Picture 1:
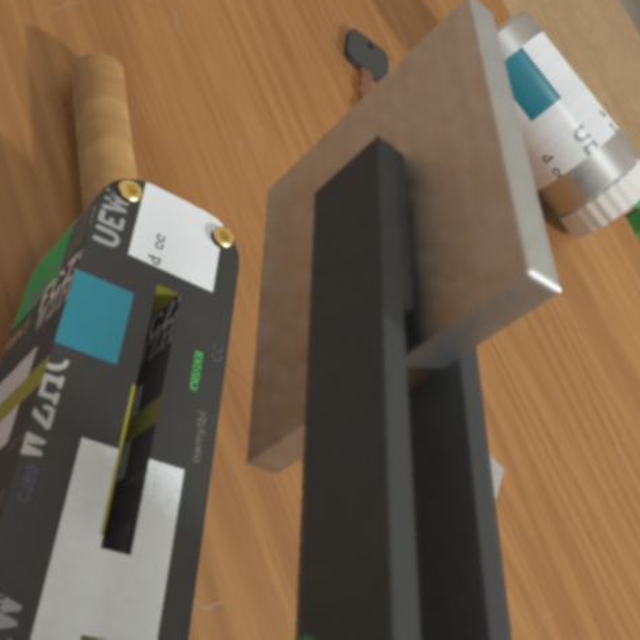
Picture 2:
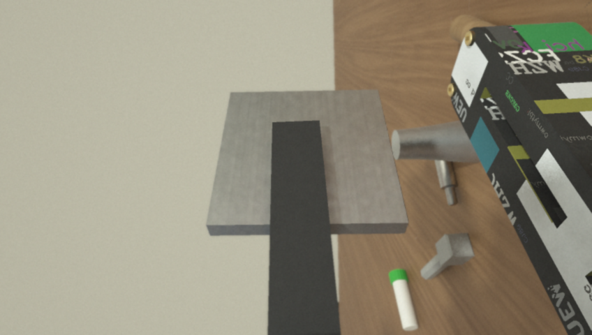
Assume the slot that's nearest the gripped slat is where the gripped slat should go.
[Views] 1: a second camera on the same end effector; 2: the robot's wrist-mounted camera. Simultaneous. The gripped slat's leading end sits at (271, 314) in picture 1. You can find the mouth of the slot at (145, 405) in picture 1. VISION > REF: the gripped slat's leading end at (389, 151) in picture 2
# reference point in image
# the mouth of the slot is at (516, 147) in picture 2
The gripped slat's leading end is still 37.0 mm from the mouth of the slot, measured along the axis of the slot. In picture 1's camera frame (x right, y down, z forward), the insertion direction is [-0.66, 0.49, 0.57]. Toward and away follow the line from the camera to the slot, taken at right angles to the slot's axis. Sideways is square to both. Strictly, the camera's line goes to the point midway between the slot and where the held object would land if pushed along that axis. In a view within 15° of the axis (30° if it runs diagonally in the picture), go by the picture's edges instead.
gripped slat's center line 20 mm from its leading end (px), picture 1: (355, 244)
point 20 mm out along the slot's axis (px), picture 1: (205, 359)
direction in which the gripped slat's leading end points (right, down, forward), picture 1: [-0.66, 0.53, 0.54]
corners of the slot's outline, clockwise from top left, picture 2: (485, 86), (567, 217), (556, 228), (480, 98)
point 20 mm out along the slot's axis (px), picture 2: (447, 151)
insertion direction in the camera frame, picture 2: [1.00, -0.06, 0.01]
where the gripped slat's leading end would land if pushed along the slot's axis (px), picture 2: (517, 144)
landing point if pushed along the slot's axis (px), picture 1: (151, 406)

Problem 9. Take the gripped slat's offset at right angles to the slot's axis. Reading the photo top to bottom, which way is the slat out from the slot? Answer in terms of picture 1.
Toward the bottom

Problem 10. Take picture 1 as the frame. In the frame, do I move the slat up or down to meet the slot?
up

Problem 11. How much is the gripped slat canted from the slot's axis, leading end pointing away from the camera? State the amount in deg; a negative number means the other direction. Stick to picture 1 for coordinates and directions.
-3

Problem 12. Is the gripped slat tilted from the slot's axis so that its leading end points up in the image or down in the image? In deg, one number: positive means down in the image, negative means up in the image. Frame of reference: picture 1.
1

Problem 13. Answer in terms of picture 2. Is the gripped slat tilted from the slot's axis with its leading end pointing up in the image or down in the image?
down

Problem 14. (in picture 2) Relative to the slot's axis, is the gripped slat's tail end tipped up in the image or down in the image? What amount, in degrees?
2° up
